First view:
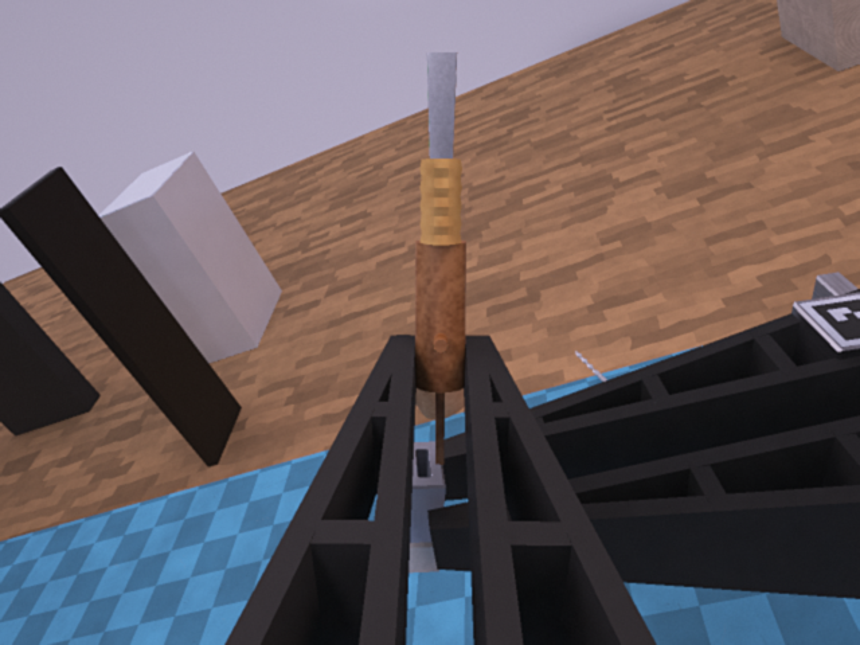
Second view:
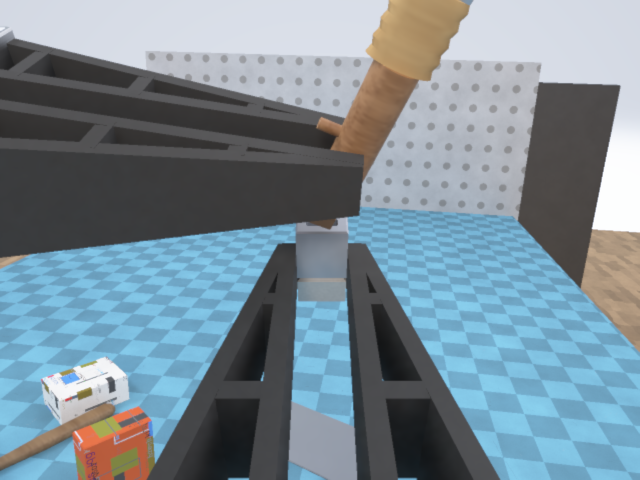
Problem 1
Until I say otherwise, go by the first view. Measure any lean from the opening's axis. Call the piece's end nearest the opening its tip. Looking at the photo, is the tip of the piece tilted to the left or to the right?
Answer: To the right.

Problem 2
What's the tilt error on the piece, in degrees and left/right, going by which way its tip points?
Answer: 3° right

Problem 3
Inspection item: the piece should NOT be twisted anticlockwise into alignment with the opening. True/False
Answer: False

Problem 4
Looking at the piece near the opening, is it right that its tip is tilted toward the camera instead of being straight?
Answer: Yes

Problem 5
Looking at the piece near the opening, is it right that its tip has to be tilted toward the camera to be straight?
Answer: No

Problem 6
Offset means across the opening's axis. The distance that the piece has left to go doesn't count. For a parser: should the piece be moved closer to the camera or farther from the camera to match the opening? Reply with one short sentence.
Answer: It should be moved farther from the camera.

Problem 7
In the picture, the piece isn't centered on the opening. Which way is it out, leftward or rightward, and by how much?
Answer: Rightward, 2.8 mm
